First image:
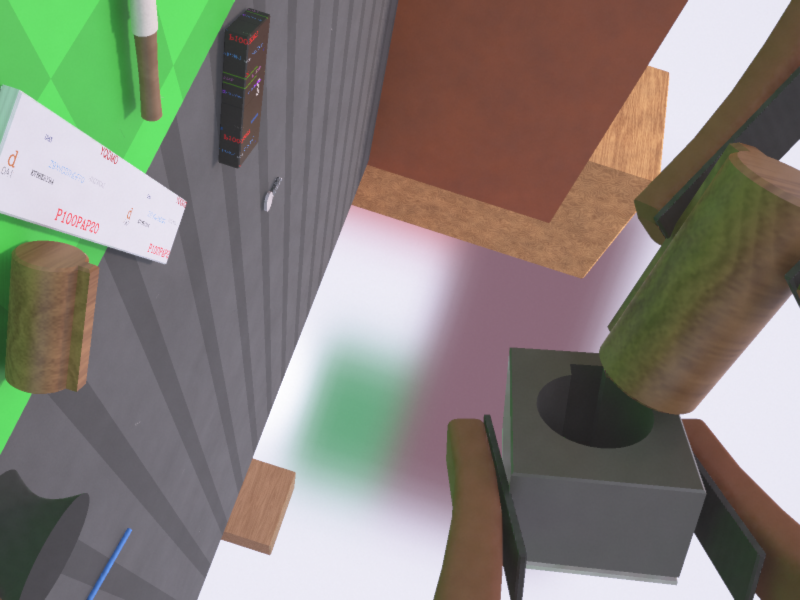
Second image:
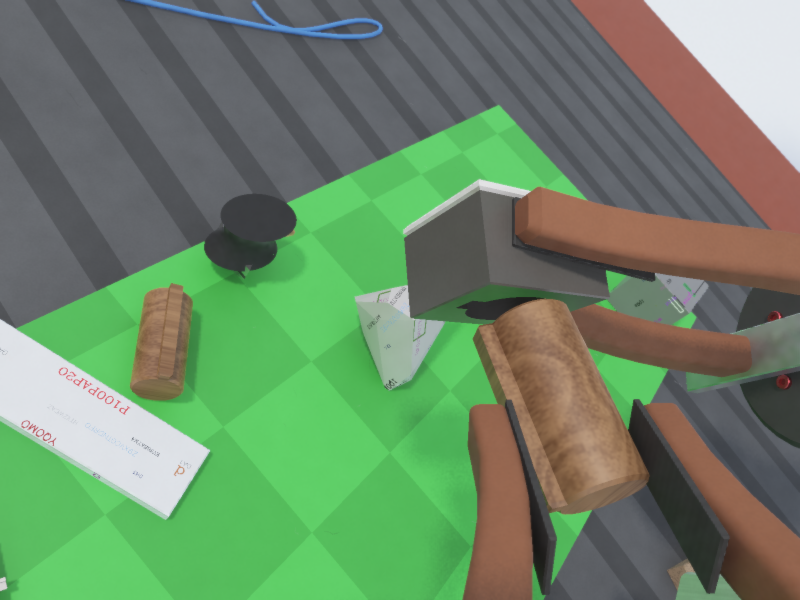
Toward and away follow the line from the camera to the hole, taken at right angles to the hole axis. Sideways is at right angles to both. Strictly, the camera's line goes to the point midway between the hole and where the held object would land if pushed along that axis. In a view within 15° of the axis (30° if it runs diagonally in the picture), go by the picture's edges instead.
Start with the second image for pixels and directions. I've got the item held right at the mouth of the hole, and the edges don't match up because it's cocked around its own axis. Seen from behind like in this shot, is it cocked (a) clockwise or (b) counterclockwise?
b
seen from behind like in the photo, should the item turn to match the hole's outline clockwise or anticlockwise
clockwise
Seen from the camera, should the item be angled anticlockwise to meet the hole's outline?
No
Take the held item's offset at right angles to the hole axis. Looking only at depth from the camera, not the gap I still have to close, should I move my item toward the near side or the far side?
Toward the far side.
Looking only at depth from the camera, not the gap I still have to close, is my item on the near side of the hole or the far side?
It's on the near side.
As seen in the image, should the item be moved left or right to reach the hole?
Left
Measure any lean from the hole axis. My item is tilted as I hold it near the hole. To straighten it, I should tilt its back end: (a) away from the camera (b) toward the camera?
a
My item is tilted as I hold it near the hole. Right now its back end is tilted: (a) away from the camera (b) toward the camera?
b
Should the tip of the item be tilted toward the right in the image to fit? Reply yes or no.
yes
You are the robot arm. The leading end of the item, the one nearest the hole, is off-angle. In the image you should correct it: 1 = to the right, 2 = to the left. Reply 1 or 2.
1
